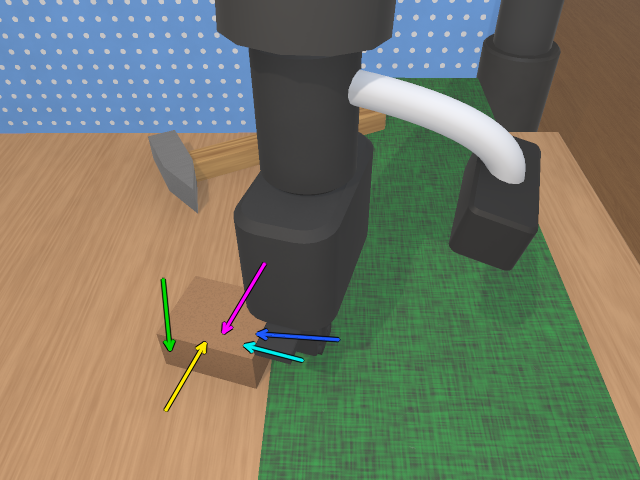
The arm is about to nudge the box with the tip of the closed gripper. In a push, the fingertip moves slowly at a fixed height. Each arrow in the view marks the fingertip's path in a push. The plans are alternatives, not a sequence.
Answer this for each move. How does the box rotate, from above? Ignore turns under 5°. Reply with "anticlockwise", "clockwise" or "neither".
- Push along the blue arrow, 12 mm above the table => neither
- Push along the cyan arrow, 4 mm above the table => neither
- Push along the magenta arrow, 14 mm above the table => neither
